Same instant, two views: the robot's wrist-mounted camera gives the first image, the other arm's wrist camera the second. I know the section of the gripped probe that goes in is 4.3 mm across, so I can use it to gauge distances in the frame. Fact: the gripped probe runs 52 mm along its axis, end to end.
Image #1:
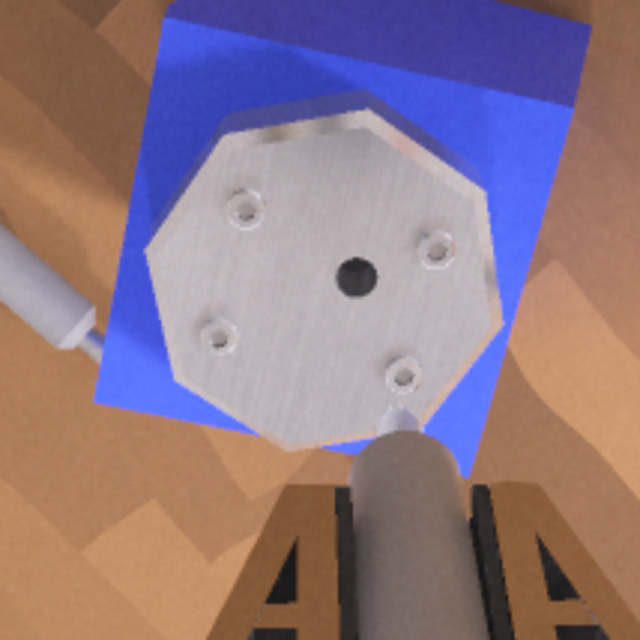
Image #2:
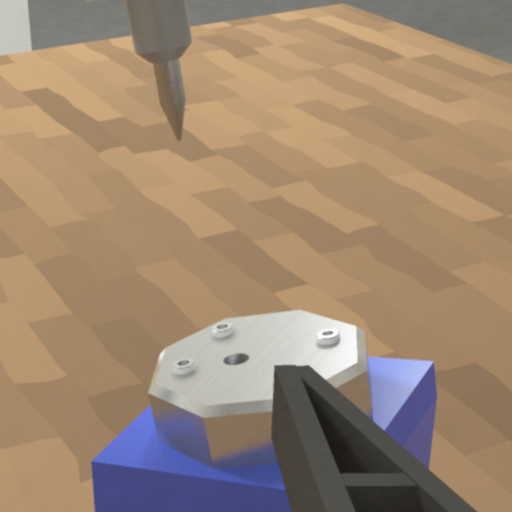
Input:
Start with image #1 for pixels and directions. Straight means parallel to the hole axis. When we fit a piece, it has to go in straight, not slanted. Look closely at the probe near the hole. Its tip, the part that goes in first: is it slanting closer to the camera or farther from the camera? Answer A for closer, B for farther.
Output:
A

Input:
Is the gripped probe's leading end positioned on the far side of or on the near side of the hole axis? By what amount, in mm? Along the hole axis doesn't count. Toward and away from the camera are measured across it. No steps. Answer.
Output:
Near side, 1.6 mm

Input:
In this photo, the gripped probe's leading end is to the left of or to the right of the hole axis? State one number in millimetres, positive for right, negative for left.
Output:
+2.7

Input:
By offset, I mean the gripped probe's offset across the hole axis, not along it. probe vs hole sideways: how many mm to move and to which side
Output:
2.7 mm, left
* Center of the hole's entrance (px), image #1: (356, 277)
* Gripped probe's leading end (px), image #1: (395, 404)
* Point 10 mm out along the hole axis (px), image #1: (359, 307)
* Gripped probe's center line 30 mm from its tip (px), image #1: (414, 567)
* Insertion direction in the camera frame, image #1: [0.00, -0.43, 0.90]
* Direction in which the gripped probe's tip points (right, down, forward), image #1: [-0.01, -0.46, 0.89]
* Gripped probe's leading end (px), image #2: (179, 140)
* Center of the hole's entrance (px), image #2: (236, 359)
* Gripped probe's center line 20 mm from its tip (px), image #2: (158, 17)
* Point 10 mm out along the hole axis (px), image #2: (227, 309)
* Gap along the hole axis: 42.0 mm
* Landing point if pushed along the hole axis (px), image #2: (220, 364)
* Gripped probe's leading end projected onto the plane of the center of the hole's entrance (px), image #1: (378, 261)

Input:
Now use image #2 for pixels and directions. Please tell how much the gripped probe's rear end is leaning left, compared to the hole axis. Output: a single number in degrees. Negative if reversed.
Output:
-1

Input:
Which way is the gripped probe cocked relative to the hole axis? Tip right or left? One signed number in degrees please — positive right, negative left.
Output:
-1

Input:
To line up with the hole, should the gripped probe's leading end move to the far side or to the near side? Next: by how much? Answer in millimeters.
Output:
Far side, 1.0 mm
